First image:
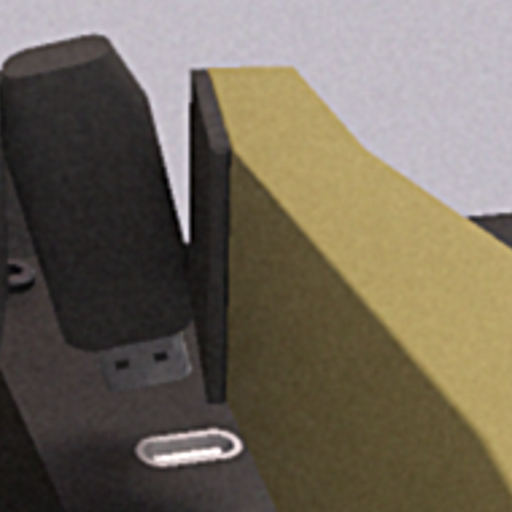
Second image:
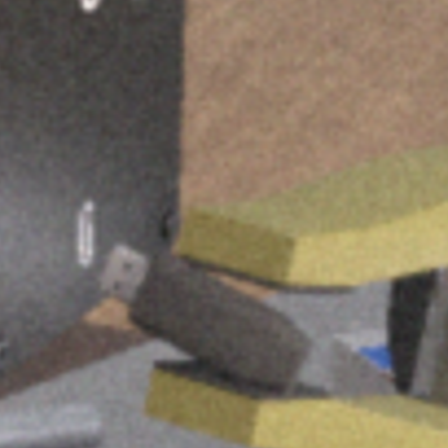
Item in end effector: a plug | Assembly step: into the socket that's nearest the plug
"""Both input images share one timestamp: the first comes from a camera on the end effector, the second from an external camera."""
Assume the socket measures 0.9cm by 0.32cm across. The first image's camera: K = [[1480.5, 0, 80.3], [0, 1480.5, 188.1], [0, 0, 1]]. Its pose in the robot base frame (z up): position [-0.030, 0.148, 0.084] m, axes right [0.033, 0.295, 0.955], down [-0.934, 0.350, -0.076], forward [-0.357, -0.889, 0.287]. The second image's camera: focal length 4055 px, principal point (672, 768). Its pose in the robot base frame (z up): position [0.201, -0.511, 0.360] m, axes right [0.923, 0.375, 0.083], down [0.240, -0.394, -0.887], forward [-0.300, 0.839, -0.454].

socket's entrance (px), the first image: (188, 448)
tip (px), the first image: (148, 379)
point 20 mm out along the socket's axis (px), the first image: (208, 261)
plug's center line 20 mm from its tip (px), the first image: (98, 206)
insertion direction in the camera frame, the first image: [-0.06, 0.90, 0.43]
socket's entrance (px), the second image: (86, 234)
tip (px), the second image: (106, 266)
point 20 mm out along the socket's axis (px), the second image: (201, 256)
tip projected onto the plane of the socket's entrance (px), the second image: (75, 260)
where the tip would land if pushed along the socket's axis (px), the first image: (144, 427)
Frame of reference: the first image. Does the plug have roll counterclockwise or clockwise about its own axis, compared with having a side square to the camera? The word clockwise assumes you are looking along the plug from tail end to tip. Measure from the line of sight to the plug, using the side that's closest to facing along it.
clockwise
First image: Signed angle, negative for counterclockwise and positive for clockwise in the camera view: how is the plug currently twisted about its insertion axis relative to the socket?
17°
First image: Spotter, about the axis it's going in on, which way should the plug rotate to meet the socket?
Counterclockwise
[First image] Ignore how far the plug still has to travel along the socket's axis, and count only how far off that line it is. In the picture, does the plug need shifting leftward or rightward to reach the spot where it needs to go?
It needs shifting rightward.
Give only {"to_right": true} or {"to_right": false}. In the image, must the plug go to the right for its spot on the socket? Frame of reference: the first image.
{"to_right": true}
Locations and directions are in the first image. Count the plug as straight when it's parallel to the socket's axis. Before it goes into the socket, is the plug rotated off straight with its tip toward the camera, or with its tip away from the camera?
It's rotated with its tip away from the camera.
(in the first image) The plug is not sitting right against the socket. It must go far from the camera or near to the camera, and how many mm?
Near to the camera, by 2.6 mm.
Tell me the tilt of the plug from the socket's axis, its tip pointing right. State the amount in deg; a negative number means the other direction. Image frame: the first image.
16
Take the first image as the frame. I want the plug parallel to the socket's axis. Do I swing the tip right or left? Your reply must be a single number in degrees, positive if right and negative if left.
-16
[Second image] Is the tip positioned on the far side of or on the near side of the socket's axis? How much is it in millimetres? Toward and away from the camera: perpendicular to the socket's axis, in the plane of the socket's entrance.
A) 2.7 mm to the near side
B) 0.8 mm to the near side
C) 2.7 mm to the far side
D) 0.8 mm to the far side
A
